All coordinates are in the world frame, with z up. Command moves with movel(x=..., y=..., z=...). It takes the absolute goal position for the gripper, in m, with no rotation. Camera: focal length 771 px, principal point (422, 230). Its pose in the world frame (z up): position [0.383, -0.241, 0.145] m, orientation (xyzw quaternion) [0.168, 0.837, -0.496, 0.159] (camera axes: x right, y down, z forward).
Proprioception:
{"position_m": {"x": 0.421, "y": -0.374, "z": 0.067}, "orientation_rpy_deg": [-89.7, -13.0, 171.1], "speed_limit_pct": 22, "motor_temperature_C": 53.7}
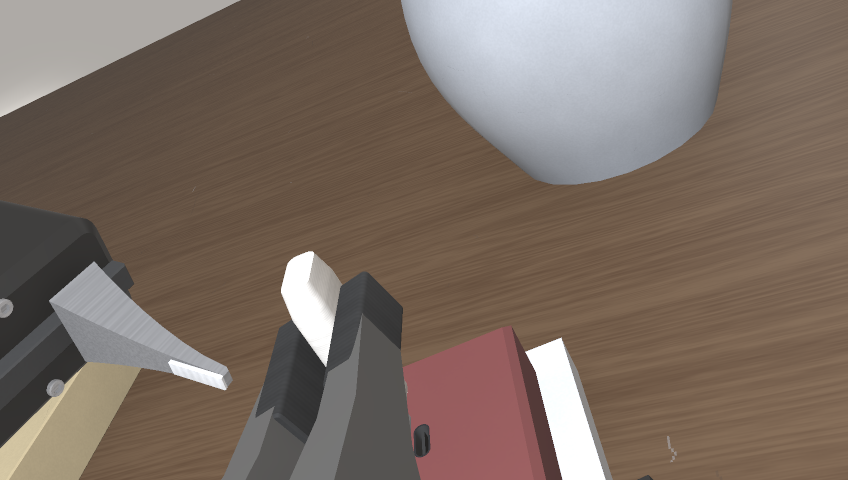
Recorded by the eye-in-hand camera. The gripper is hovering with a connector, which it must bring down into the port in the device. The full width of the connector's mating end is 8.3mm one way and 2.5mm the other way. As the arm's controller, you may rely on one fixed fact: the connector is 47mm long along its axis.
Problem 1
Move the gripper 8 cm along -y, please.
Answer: movel(x=0.421, y=-0.454, z=0.067)
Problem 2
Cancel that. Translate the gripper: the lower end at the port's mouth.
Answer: movel(x=0.419, y=-0.374, z=0.063)
